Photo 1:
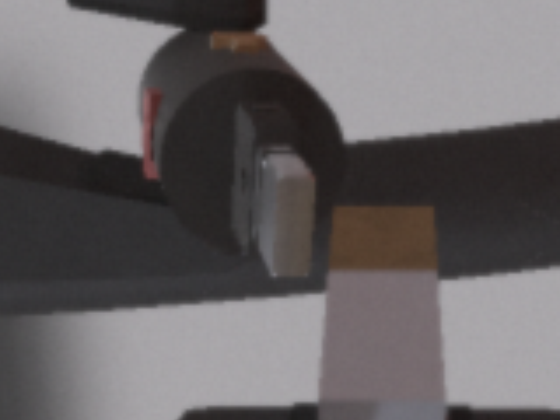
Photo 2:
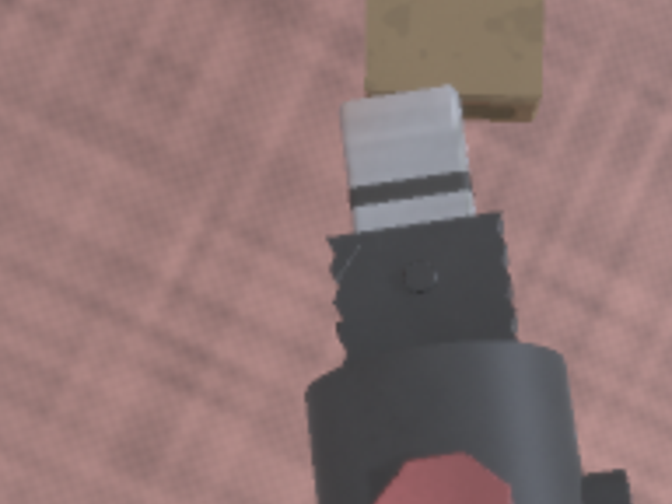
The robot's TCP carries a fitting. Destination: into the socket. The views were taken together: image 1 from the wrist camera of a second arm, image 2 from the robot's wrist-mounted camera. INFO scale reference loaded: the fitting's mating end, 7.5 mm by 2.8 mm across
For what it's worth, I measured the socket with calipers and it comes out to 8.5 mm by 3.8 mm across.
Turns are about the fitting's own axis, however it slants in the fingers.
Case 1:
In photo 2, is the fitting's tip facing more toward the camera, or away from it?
Away
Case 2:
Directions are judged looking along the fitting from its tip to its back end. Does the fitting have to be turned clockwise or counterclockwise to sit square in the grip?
Counterclockwise
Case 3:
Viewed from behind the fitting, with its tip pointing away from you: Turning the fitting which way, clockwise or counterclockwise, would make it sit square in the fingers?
Clockwise
